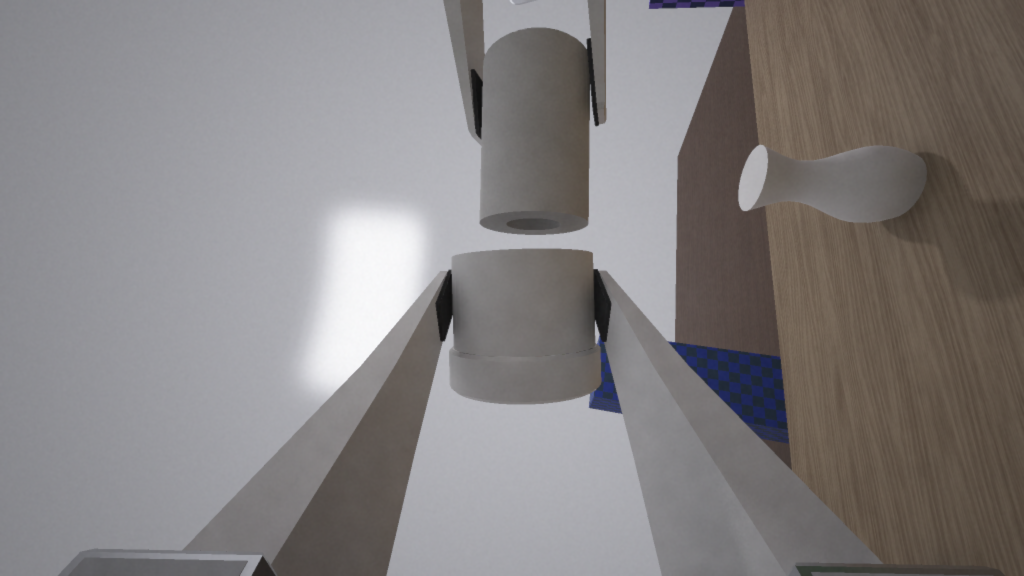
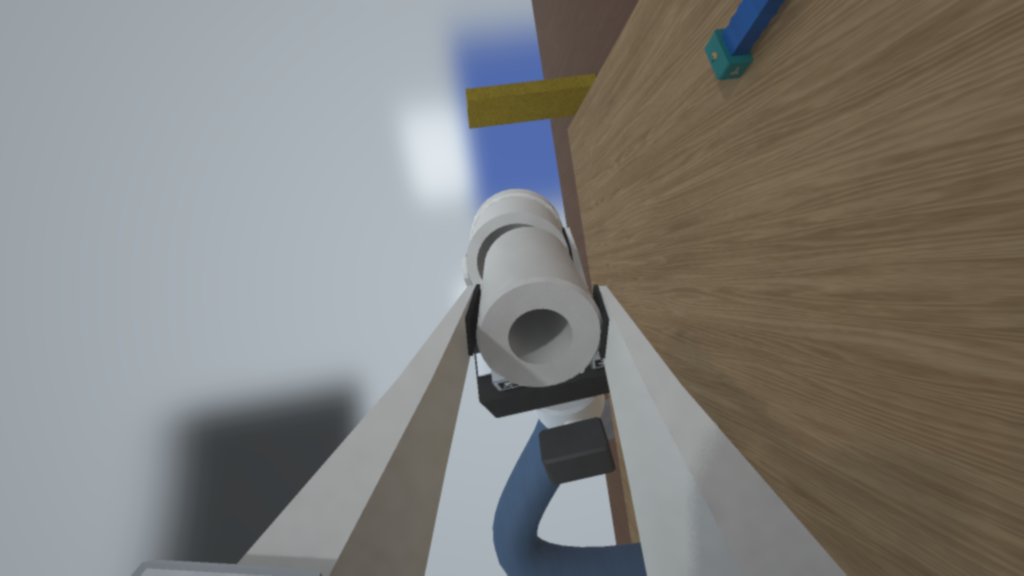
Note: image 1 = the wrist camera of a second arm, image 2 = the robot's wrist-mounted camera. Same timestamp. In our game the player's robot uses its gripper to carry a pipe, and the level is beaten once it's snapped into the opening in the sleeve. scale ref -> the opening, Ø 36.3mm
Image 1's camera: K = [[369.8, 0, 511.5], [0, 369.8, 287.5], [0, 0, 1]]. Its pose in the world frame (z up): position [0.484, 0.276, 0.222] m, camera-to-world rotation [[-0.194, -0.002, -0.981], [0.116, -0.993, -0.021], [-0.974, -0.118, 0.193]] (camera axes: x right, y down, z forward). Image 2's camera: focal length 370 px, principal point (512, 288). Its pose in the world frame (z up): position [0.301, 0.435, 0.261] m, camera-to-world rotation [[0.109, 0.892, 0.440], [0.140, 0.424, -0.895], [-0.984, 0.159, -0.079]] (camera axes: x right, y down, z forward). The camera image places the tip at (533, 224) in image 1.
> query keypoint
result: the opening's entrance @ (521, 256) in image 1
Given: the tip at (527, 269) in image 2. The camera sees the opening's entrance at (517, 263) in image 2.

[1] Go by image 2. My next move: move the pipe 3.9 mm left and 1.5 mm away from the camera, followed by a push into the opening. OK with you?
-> Not yet. Tilt the pipe's back end 2 deg left and 3 deg away from the camera, pivoting on its tip. Then make that move, and slide it straight in.
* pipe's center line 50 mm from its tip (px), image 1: (536, 78)
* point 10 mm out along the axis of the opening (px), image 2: (518, 272)
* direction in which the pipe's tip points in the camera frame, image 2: [-0.03, -0.40, 0.92]
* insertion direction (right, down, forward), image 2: [0.00, -0.44, 0.90]
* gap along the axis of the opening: 10.5 mm
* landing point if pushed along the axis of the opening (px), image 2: (526, 259)
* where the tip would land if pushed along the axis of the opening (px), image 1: (534, 256)

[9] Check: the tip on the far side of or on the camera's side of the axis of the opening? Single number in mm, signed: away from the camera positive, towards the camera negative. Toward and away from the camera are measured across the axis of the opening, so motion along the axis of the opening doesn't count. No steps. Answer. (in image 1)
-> 0.7
